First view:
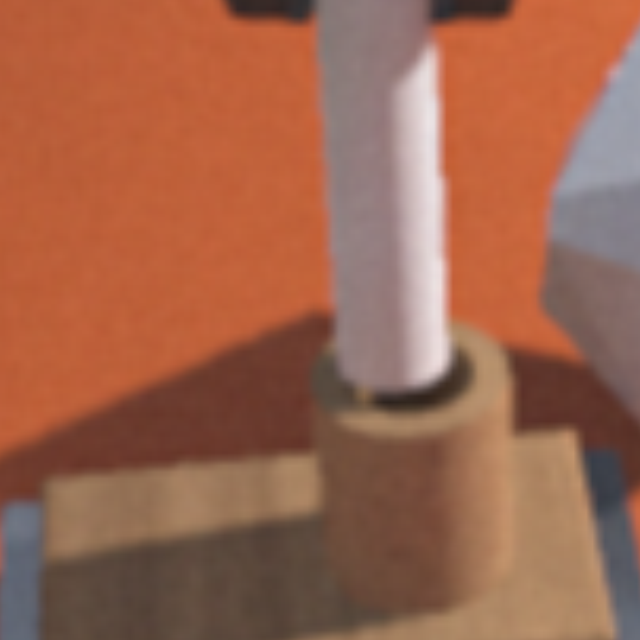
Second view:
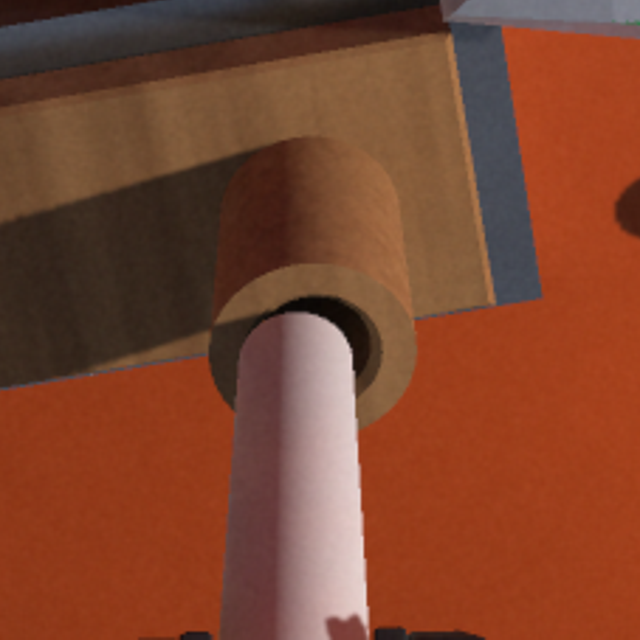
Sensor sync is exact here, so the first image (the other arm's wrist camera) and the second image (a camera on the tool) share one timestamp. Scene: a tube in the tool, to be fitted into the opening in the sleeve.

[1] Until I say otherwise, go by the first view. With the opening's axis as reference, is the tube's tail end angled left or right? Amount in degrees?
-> 0°

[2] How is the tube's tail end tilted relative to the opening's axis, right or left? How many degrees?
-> 0°

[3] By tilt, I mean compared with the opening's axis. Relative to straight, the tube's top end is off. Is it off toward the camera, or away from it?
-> away

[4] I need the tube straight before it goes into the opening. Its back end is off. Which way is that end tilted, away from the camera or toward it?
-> Away from the camera.

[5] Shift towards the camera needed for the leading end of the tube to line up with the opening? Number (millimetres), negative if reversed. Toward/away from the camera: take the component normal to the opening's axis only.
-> +0.3

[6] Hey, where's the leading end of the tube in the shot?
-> [392, 360]

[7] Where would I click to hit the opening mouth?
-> [409, 374]

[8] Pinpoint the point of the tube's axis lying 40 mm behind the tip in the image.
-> [374, 19]

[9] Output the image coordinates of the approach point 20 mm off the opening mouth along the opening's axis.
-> [400, 219]

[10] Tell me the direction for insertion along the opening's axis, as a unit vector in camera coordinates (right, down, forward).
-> [0.01, 0.70, 0.72]

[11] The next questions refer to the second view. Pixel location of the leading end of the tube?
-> [295, 364]

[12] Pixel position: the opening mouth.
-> [313, 353]

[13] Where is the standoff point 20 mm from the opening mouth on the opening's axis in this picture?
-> [315, 497]

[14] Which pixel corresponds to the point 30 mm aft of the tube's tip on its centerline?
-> [294, 577]

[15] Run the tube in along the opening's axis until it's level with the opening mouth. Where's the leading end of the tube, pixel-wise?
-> [295, 353]

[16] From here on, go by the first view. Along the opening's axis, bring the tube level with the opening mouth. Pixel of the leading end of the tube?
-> [392, 373]
